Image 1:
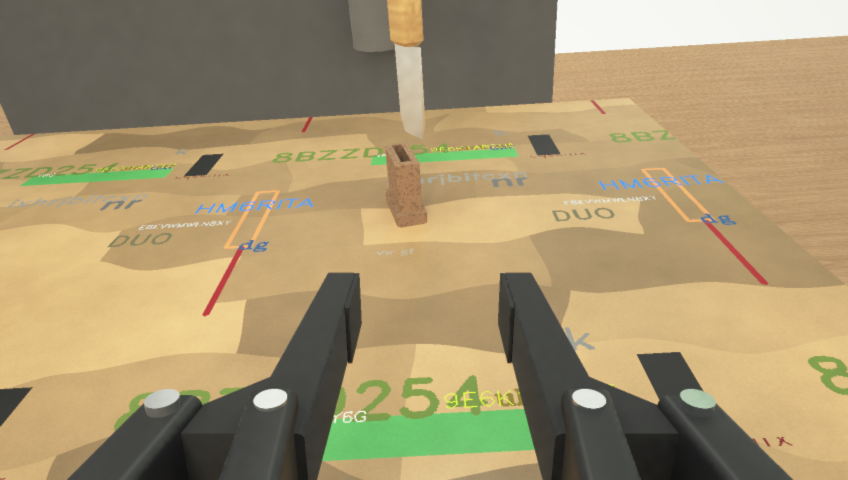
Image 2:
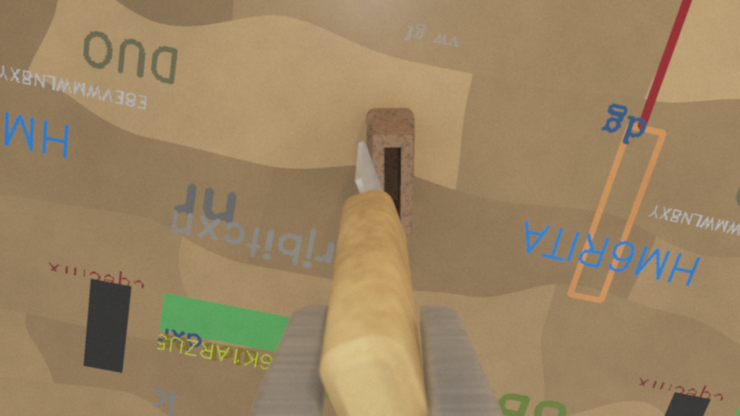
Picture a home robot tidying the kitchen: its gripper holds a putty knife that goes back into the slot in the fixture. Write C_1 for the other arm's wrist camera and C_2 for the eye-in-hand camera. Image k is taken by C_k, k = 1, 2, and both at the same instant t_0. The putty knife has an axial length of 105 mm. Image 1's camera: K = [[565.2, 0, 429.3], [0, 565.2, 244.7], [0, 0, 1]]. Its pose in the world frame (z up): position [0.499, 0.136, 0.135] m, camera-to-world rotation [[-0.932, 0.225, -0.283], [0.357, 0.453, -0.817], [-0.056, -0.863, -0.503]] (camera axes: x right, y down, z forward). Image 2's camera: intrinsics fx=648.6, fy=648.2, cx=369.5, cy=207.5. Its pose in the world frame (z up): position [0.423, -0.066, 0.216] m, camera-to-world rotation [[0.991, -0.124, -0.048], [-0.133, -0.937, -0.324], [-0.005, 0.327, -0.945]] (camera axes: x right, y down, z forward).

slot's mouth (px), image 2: (392, 187)
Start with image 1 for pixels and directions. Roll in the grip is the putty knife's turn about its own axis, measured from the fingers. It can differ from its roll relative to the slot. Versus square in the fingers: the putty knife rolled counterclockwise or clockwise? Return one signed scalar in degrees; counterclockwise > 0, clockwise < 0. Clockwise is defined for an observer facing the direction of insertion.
+19
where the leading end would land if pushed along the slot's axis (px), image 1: (415, 157)
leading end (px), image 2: (374, 170)
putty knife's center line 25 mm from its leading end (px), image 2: (374, 198)
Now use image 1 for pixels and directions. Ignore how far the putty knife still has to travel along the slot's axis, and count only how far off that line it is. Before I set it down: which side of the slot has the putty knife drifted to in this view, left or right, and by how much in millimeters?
Right, 6.8 millimeters
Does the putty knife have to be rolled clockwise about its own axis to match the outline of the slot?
yes
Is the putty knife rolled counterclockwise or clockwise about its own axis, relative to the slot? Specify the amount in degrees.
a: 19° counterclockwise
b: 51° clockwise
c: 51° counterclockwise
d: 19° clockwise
a
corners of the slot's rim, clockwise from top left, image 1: (392, 145), (401, 144), (411, 160), (401, 162)
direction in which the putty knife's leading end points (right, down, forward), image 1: [0.06, 0.86, 0.50]
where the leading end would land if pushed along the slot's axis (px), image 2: (374, 159)
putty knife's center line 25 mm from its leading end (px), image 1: (409, 82)
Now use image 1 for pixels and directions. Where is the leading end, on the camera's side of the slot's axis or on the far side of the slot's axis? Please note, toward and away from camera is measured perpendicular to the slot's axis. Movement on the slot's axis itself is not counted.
camera's side
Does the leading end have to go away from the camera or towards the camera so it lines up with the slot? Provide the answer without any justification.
away
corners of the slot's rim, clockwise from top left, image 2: (384, 147), (401, 147), (400, 226), (384, 226)
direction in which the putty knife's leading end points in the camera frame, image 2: [0.01, -0.33, 0.95]
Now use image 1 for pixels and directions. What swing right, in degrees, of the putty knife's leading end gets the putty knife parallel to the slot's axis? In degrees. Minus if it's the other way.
0
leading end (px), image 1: (413, 135)
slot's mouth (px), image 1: (401, 152)
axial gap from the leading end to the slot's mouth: 11.4 mm
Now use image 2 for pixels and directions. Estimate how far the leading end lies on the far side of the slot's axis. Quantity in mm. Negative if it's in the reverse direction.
-8.8
